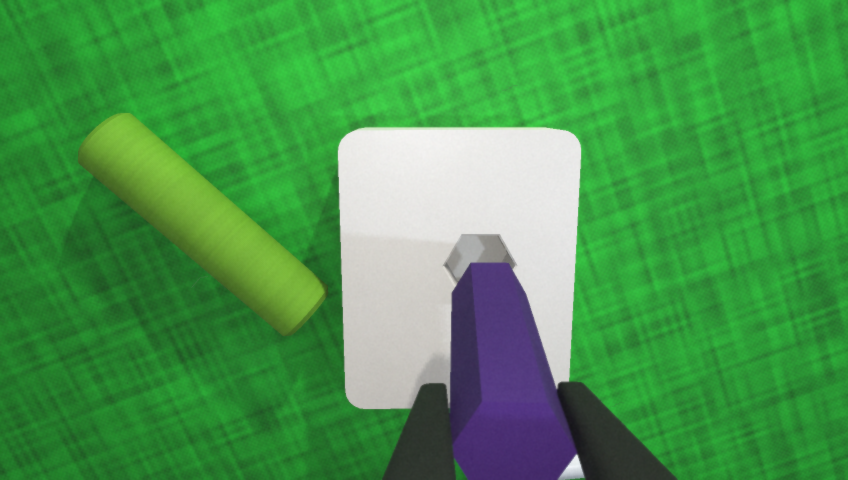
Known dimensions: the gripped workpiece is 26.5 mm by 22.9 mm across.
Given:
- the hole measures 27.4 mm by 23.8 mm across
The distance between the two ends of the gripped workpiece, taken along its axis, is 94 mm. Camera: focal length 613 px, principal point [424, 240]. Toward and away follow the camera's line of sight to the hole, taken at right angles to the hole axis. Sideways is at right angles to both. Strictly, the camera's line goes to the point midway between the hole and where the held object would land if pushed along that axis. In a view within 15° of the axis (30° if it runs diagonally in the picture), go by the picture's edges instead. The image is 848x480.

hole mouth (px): [480, 266]
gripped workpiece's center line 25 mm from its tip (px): [492, 320]
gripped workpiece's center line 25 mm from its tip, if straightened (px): [498, 316]

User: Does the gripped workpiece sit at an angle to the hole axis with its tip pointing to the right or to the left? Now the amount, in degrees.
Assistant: 5.1° right

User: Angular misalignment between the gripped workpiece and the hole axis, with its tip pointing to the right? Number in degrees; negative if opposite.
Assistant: +5.1

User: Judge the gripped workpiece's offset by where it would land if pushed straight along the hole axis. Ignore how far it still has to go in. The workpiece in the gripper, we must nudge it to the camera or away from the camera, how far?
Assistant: To the camera, 5.1 mm.

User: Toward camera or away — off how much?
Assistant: 5.1 mm away from the camera.

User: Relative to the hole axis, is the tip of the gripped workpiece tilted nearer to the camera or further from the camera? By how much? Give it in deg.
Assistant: 1.1° nearer
